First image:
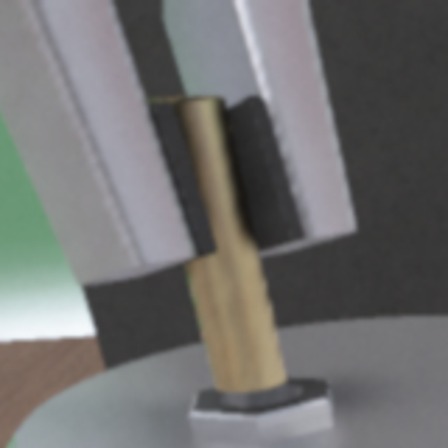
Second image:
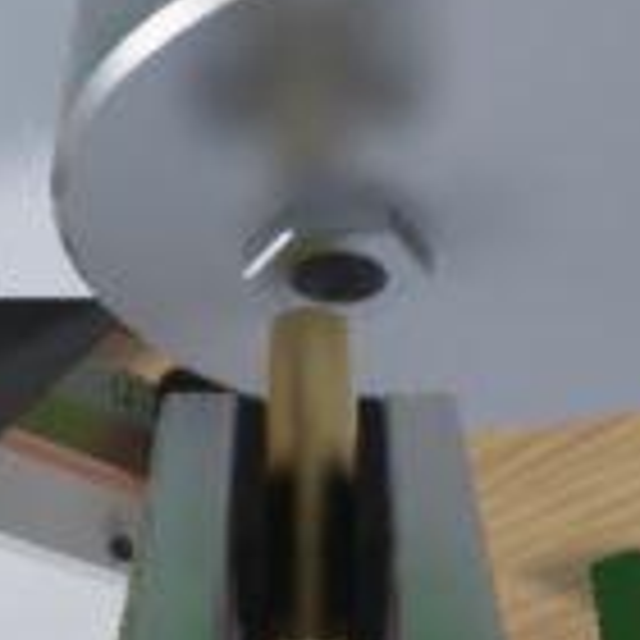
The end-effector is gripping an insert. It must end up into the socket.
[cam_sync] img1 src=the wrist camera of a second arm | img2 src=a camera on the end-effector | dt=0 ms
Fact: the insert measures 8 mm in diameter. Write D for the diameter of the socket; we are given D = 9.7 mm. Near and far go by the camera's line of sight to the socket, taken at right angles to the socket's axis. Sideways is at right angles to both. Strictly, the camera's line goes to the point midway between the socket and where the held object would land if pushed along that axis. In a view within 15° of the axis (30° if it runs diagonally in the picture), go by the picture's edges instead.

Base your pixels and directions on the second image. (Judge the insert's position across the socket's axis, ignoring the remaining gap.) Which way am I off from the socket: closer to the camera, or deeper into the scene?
Deeper into the scene.
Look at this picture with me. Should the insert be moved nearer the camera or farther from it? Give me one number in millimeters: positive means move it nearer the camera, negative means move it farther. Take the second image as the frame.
+4.1 mm
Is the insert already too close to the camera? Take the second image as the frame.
No
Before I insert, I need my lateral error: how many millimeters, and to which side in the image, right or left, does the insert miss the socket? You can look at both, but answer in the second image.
2.8 mm, left
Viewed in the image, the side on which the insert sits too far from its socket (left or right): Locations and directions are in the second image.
Left
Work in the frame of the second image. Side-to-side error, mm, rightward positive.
-2.8 mm
